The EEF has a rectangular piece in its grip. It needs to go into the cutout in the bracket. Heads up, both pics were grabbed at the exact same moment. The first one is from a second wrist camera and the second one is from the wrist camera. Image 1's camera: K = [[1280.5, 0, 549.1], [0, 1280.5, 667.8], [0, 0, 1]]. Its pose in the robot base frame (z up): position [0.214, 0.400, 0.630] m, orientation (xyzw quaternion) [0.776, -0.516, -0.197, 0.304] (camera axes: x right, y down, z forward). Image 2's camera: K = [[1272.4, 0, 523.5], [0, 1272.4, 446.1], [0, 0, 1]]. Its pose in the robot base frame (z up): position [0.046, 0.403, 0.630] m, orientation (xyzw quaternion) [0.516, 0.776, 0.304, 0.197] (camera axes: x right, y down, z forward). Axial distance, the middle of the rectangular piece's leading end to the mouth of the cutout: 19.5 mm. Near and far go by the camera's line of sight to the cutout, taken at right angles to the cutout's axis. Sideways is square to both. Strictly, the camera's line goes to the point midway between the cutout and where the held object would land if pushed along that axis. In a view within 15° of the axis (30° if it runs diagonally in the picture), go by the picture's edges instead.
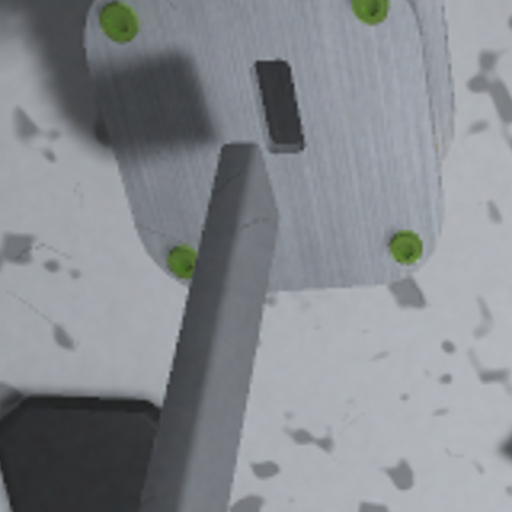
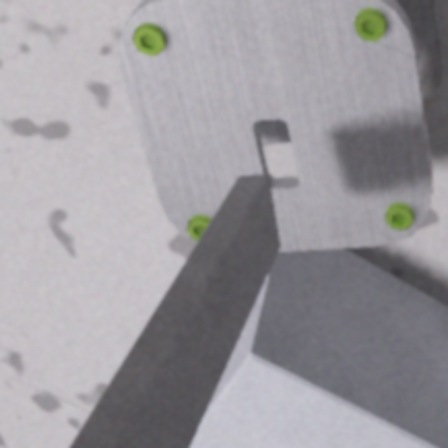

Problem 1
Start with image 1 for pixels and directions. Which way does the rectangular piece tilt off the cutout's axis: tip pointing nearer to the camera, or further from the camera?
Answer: nearer
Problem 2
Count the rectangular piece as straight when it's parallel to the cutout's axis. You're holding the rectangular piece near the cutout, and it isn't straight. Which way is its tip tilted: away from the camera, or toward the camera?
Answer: toward
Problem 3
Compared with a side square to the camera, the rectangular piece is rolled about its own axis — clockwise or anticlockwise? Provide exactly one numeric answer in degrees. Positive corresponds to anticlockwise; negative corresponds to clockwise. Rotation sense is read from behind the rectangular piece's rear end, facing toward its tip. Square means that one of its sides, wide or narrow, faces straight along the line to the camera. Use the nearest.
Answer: 24
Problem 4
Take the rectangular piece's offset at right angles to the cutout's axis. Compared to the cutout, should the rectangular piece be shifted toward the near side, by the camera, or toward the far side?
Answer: Toward the near side, 2.0 mm.
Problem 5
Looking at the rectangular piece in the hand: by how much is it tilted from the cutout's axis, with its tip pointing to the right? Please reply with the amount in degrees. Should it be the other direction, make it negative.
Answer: -7
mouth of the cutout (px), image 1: [277, 108]
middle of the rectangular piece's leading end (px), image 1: [251, 184]
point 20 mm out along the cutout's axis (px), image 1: [252, 168]
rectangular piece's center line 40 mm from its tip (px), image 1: [201, 432]
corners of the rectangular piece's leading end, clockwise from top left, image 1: [219, 143], [258, 141], [281, 222], [244, 224]
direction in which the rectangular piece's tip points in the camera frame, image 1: [0.00, -0.83, 0.55]
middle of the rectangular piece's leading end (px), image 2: [258, 214]
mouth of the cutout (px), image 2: [276, 154]
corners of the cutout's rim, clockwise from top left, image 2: [250, 120], [286, 118], [300, 187], [266, 189]
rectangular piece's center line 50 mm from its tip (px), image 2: [175, 370]
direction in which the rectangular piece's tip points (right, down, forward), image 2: [-0.01, -0.48, 0.88]
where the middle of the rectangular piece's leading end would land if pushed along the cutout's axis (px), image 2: [277, 142]
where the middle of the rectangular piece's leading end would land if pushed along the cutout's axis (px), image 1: [276, 124]
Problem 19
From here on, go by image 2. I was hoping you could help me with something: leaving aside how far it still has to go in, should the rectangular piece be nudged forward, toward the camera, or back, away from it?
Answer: back
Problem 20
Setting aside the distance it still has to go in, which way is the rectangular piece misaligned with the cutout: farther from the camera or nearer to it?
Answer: Nearer
